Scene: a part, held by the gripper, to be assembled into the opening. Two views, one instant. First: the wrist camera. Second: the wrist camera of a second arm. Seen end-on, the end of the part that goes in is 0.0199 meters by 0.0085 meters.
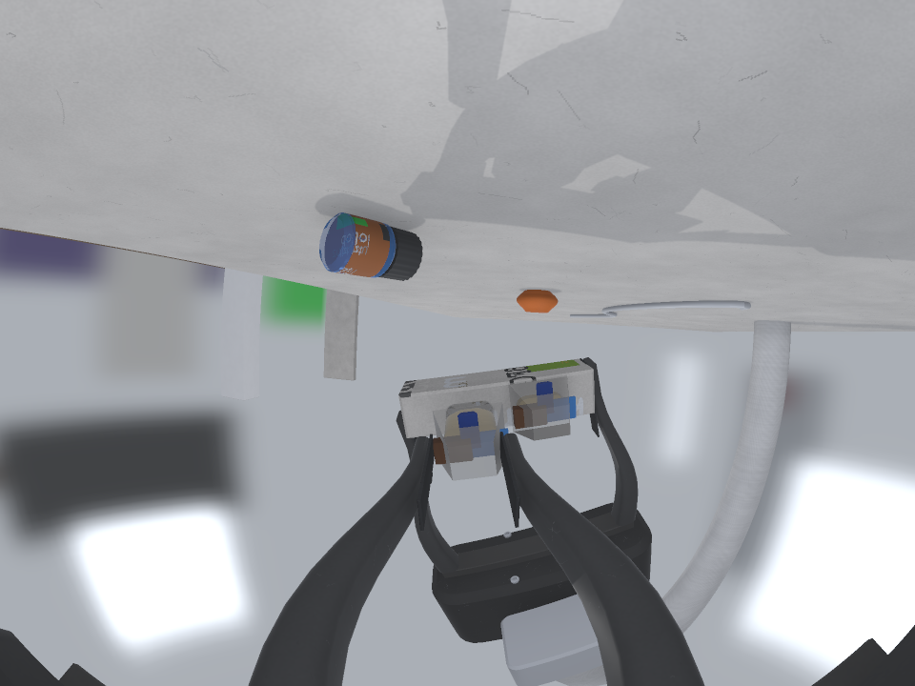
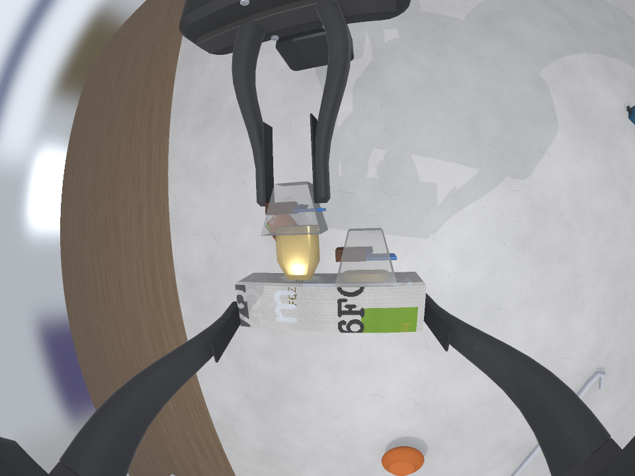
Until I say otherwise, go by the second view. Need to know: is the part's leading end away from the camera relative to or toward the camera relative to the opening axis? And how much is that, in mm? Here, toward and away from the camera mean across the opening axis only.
0.2 mm toward
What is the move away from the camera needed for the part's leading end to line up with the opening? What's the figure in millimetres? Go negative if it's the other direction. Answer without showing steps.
0.2
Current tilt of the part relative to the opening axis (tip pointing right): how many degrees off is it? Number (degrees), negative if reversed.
0
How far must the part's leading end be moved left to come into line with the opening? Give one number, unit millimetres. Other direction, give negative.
-0.1
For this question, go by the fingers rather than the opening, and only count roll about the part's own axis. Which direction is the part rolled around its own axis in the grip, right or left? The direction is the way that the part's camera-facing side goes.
Right
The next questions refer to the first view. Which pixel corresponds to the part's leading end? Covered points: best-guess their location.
[469, 414]
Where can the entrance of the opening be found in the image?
[469, 413]
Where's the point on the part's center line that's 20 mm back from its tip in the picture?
[470, 432]
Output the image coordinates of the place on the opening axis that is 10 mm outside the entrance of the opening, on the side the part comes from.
[470, 422]
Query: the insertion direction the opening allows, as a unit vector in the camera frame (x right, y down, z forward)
[0.01, -0.17, 0.99]
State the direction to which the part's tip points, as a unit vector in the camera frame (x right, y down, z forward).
[0.01, -0.17, 0.99]
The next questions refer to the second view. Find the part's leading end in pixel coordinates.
[299, 278]
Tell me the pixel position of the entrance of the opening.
[299, 278]
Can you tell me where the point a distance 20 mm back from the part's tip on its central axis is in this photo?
[296, 235]
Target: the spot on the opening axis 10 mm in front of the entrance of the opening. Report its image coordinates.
[298, 257]
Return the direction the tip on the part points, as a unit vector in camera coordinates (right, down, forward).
[0.05, 0.99, 0.10]
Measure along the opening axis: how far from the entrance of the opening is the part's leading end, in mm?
0.2 mm
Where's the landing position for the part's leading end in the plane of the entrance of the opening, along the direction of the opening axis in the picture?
[299, 278]
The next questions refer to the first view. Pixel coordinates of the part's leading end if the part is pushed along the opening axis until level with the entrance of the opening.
[469, 414]
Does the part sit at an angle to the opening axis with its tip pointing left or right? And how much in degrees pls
0°
